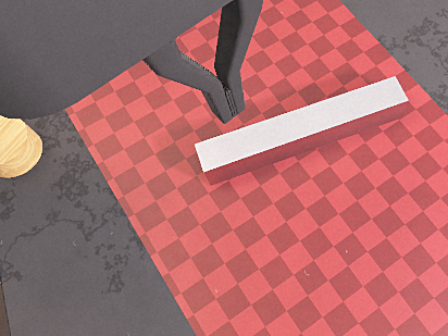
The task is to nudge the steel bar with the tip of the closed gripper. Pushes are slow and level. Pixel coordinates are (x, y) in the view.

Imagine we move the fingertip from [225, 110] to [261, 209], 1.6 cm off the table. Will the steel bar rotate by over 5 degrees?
Yes.
